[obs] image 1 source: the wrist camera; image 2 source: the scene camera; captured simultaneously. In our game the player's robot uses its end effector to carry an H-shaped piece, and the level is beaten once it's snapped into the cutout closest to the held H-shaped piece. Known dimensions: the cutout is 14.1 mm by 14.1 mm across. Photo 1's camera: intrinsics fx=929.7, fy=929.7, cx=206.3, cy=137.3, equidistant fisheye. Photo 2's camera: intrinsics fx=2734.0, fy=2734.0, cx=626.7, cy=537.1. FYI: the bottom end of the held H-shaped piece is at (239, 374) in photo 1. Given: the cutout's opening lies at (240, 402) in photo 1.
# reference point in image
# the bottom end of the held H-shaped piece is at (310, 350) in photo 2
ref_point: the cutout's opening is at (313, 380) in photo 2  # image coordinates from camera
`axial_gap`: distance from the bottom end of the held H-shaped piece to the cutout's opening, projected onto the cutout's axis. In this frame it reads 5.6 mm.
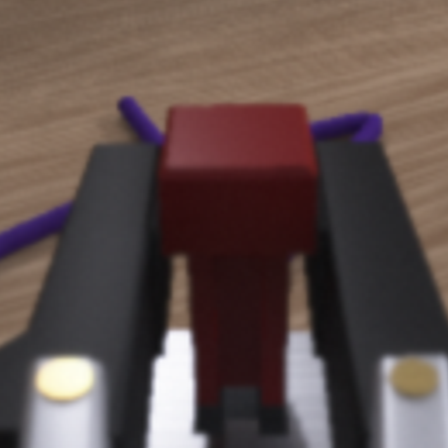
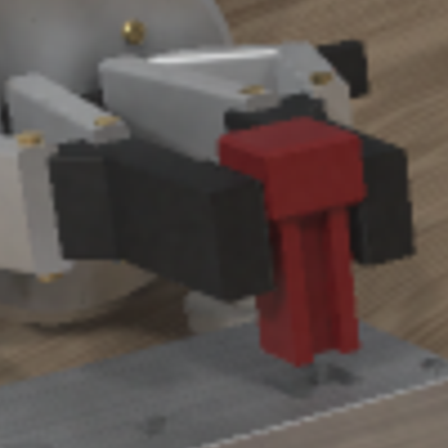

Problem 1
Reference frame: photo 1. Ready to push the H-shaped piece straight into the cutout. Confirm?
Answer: Yes. It's lined up and straight, so guide it straight in.
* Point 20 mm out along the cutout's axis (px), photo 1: (239, 298)
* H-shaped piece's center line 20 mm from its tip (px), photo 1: (238, 264)
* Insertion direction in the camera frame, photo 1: [0.03, 0.88, 0.47]
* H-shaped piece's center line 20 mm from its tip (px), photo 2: (299, 243)
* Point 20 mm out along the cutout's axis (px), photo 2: (301, 273)
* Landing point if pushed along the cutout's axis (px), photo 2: (314, 380)
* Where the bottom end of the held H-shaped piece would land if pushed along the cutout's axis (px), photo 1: (239, 402)
